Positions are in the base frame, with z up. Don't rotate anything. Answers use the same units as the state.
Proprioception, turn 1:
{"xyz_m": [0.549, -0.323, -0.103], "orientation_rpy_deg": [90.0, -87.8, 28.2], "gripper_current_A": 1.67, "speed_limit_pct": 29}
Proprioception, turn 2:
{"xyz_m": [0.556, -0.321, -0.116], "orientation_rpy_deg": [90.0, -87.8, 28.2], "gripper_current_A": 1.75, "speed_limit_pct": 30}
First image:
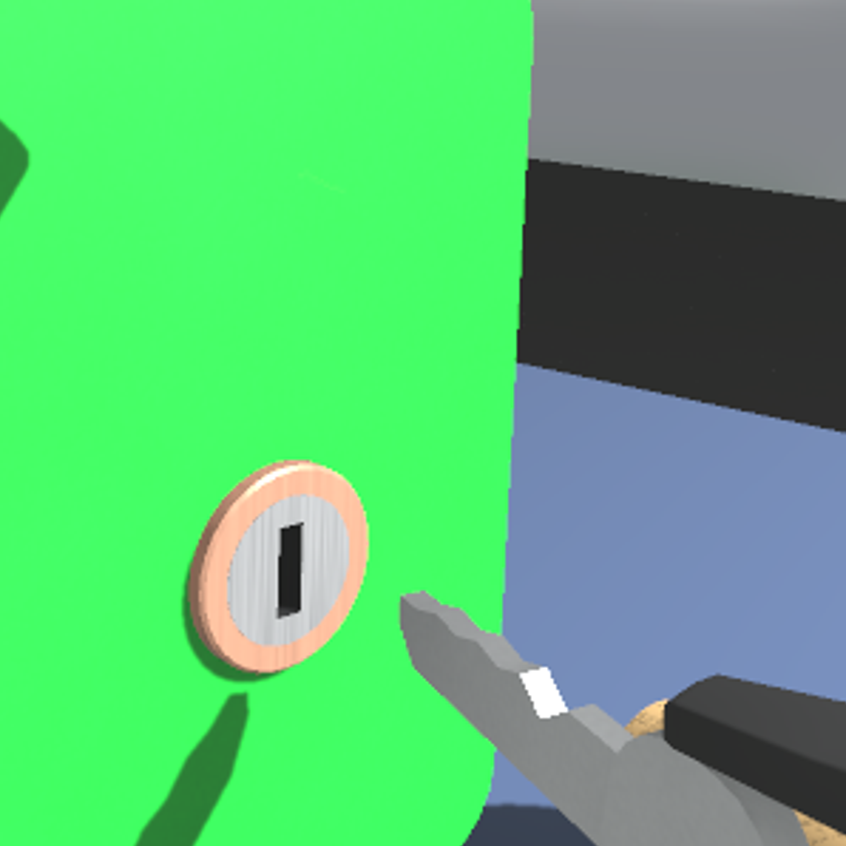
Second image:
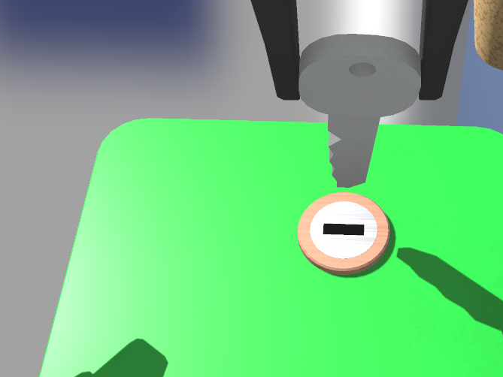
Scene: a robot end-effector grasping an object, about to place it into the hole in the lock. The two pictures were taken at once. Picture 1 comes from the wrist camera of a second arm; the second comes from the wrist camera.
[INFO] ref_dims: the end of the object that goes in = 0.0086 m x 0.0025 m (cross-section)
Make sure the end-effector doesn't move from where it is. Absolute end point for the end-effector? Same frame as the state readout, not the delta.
[0.556, -0.321, -0.116]

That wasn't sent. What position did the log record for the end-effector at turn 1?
[0.549, -0.323, -0.103]

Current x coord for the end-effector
0.556 m
